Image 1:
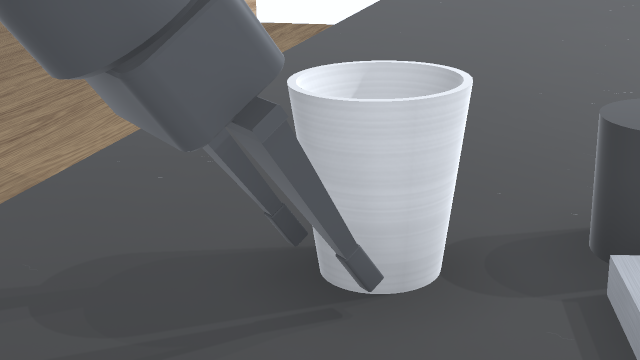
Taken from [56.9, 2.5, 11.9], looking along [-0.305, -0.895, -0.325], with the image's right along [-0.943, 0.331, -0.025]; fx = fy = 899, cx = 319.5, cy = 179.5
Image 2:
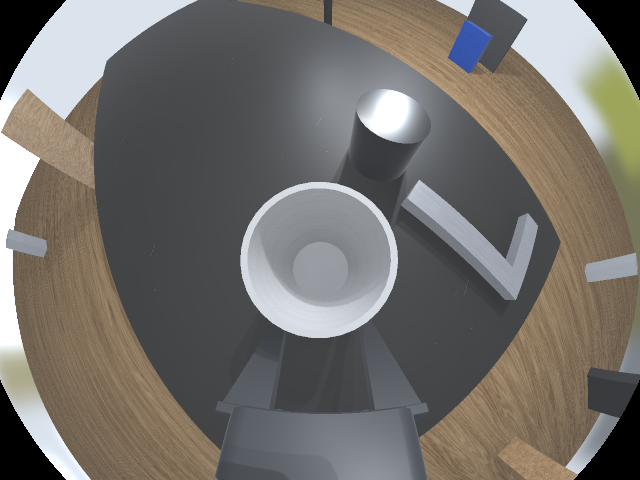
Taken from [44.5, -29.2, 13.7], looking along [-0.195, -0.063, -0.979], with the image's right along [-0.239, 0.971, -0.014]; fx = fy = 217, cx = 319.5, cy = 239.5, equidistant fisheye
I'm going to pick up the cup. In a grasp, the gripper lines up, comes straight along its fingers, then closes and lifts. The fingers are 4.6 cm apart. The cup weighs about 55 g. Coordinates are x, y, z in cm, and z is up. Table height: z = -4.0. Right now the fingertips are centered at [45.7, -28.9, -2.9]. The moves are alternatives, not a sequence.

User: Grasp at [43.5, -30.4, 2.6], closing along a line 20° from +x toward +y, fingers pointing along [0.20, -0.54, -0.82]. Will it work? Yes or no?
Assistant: No

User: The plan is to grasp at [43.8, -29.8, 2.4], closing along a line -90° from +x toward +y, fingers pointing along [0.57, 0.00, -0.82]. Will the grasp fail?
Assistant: Yes
